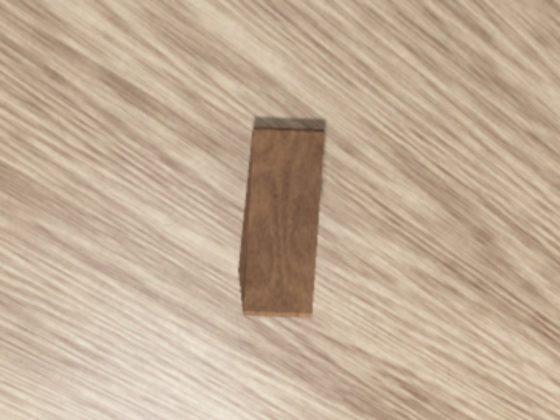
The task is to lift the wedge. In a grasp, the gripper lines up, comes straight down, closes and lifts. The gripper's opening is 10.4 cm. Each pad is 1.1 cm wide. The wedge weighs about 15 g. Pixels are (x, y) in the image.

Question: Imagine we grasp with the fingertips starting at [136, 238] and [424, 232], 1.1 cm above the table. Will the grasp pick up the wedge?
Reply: Yes
